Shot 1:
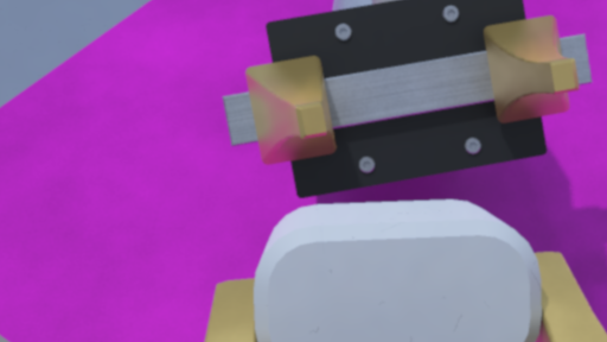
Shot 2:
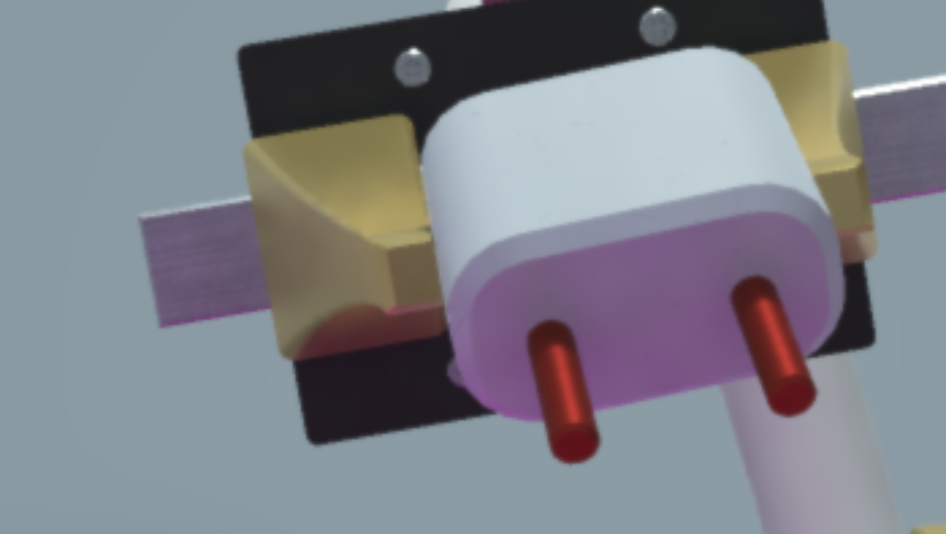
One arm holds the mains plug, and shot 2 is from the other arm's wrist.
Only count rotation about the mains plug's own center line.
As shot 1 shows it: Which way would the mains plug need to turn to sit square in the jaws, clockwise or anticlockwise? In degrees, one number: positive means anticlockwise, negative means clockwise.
+3
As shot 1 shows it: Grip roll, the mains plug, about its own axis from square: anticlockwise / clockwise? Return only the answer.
clockwise
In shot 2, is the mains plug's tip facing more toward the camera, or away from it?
toward
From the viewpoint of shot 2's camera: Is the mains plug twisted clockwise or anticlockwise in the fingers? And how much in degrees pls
anticlockwise, 3°
